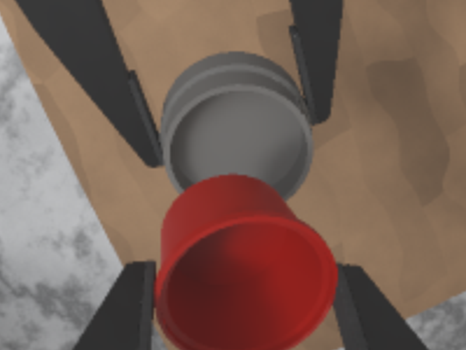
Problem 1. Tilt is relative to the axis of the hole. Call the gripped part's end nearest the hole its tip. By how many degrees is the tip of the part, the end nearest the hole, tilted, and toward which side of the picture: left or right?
8° to the left
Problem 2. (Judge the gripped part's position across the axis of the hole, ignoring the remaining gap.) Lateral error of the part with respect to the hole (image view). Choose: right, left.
Left
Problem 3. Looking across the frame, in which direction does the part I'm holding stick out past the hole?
To the left.
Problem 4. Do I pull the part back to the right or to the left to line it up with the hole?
right
